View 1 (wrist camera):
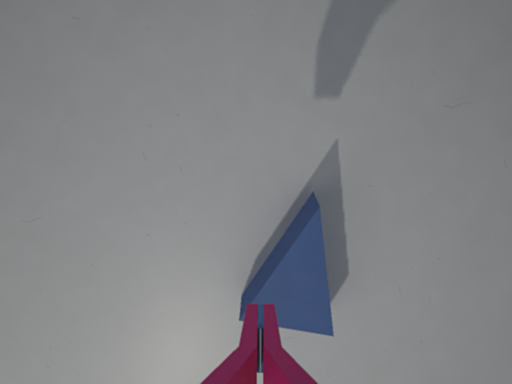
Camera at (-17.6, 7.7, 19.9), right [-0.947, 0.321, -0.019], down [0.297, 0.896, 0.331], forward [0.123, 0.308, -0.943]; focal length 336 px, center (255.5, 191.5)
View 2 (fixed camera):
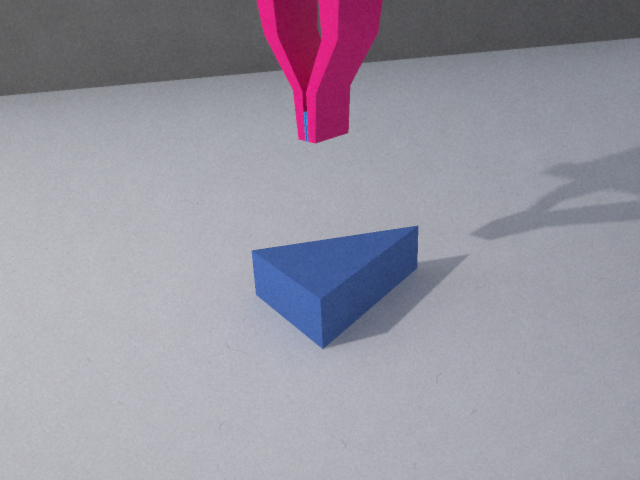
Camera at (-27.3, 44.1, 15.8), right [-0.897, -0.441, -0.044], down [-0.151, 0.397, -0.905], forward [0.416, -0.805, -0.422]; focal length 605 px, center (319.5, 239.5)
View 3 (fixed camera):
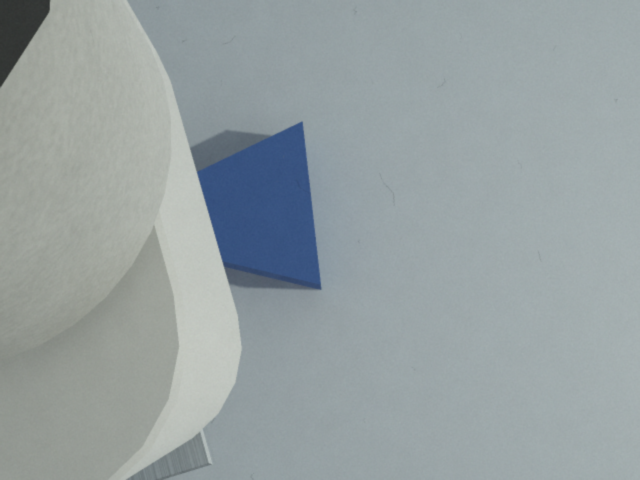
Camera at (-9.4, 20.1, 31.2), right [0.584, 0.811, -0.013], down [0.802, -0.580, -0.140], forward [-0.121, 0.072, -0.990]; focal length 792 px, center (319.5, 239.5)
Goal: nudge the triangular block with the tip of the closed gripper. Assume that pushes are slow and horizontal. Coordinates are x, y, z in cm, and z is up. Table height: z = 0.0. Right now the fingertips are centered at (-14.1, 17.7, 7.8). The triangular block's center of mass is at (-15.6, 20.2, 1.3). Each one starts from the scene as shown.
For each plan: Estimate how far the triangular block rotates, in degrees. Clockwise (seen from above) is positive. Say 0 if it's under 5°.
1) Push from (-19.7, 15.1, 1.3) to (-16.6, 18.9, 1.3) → -22
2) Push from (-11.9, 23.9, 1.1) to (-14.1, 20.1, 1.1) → 21
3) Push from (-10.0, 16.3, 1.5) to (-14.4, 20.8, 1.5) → -30
